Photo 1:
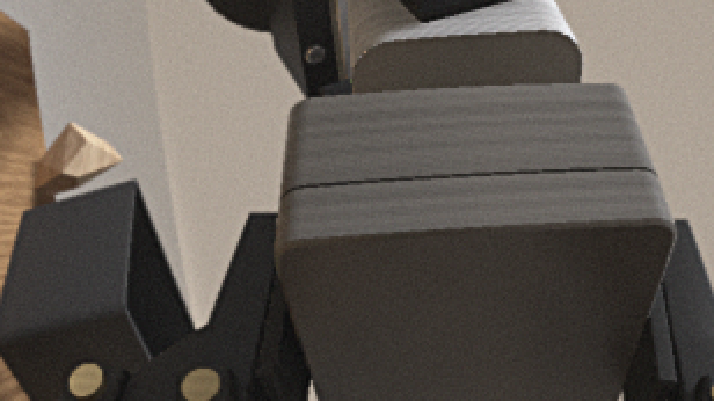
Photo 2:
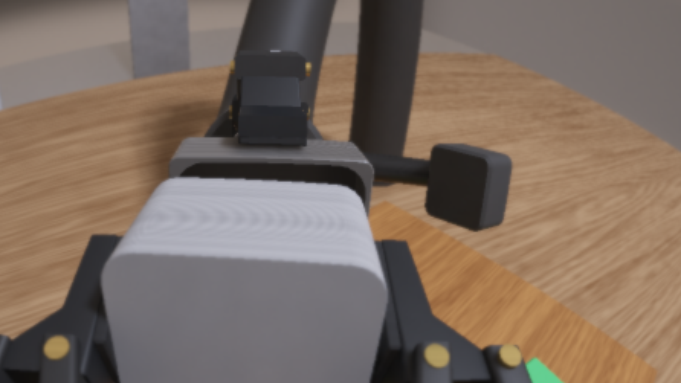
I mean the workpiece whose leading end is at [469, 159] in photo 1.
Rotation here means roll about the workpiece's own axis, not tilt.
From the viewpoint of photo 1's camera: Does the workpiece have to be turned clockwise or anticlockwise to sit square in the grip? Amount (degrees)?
0.1° anticlockwise
